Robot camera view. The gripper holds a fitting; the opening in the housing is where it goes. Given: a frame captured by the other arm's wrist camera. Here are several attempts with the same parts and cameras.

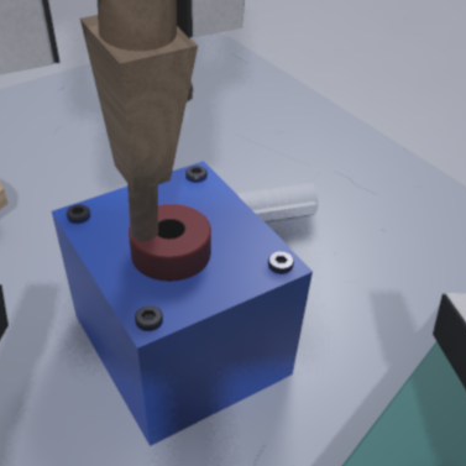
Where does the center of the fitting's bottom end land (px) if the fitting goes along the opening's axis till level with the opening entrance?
x=144, y=237
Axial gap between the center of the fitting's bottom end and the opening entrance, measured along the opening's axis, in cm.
0.16 cm

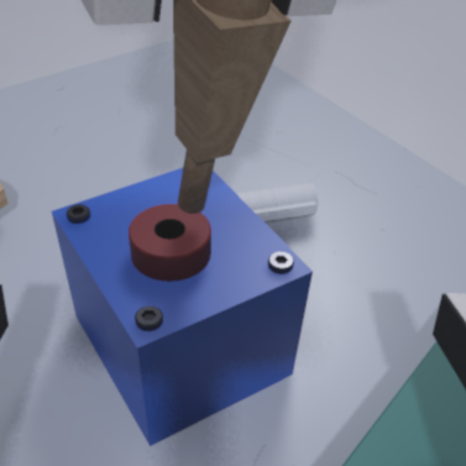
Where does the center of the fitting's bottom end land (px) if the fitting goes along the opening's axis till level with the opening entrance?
x=191, y=223
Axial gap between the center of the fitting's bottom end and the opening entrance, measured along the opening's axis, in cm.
0.55 cm

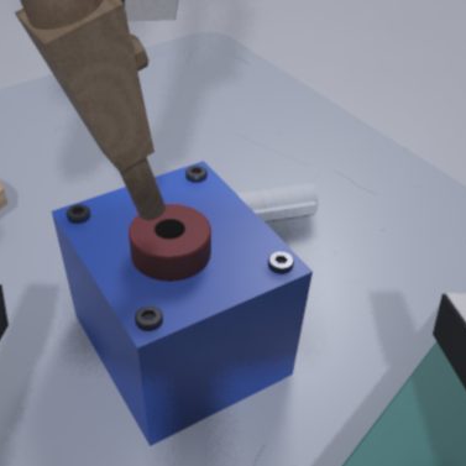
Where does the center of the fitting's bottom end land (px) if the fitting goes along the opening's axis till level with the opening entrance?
x=154, y=232
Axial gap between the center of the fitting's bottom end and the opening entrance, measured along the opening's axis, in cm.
0.64 cm

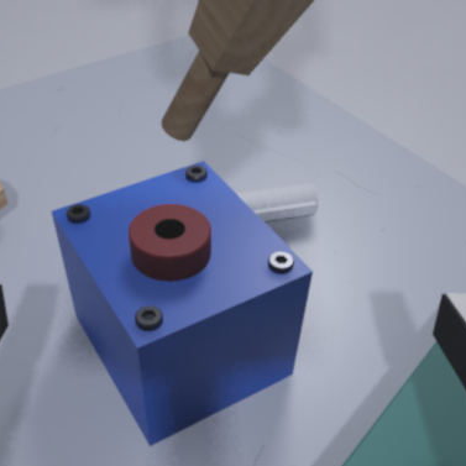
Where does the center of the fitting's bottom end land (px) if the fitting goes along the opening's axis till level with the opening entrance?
x=180, y=247
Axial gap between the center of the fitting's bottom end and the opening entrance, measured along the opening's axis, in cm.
3.00 cm

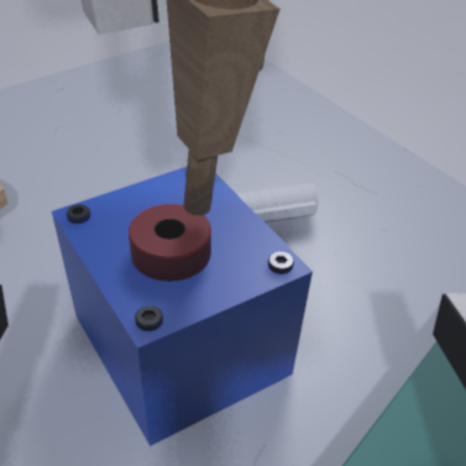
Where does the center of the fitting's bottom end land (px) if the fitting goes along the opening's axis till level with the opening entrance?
x=197, y=222
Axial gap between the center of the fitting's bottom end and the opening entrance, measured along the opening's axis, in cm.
0.45 cm

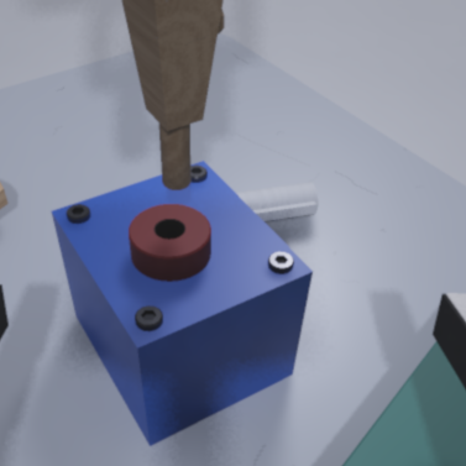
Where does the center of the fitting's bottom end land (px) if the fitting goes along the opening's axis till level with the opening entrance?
x=177, y=219
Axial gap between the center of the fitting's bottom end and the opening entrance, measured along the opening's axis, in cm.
1.09 cm

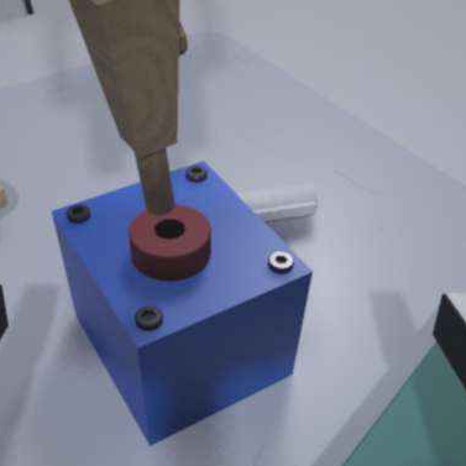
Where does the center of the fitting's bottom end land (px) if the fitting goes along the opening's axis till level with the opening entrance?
x=162, y=238
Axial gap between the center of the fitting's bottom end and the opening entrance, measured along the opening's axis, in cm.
0.93 cm

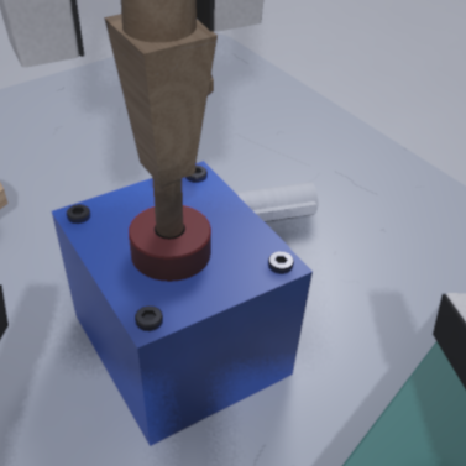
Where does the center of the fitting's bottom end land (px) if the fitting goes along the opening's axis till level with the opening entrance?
x=169, y=228
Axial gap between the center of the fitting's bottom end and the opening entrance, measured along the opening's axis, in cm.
0.02 cm
